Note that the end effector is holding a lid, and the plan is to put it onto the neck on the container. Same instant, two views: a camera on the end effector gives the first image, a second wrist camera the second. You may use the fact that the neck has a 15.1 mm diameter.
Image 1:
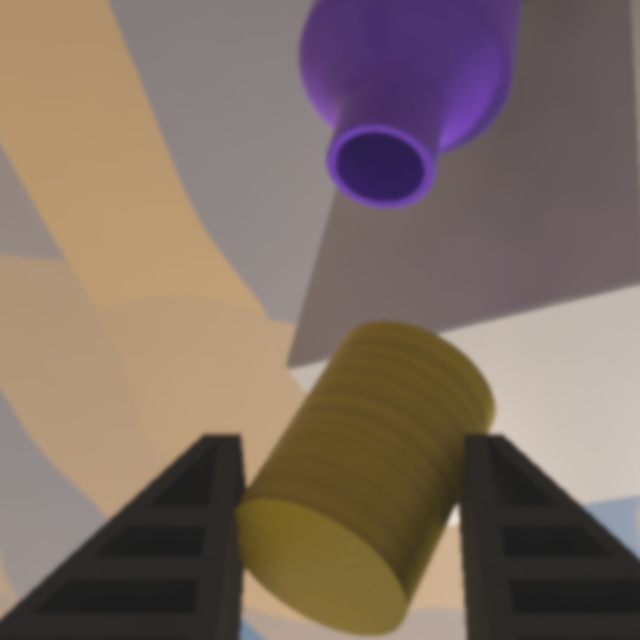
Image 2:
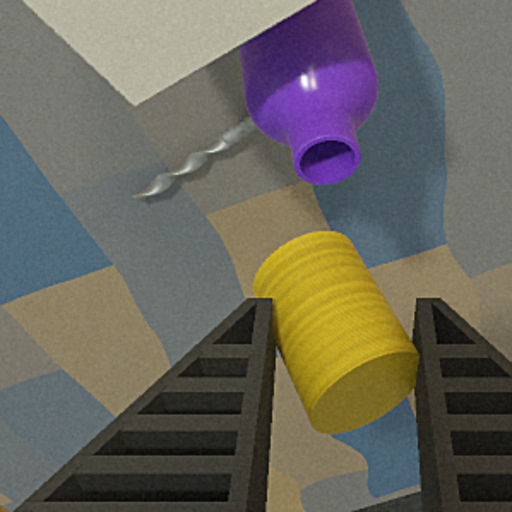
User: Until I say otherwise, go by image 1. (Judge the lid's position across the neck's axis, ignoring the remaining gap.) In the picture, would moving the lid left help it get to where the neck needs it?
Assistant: Yes
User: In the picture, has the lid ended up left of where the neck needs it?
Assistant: No
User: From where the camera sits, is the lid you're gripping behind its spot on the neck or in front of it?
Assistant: Behind
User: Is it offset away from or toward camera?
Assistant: Away
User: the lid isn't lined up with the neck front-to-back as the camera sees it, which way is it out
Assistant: back, away from the camera
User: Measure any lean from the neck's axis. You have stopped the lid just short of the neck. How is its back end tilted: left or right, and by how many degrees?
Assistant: Left, 15.4°
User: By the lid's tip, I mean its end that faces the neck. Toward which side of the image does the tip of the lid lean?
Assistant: Right
